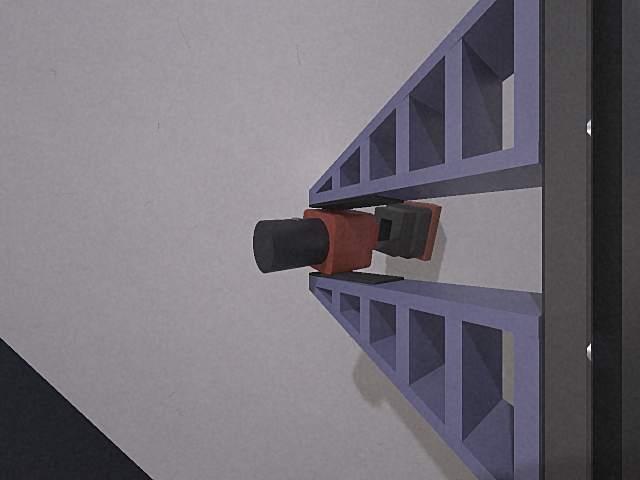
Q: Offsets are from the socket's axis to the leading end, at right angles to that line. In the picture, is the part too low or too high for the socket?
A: It's too low in the picture.
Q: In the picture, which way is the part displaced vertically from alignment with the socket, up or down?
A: Down
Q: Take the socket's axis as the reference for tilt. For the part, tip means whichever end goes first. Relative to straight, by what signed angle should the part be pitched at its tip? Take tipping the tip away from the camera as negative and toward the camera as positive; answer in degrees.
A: -3°
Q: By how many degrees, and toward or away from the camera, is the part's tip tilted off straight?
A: 3 degrees, toward the camera.
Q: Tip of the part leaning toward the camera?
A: Yes
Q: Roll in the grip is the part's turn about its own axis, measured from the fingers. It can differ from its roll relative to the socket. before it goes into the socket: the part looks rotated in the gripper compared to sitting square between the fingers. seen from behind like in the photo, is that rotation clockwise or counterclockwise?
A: clockwise
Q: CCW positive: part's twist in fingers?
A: -13°
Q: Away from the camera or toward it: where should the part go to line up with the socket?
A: Away from it
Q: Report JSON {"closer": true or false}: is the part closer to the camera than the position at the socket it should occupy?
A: {"closer": true}
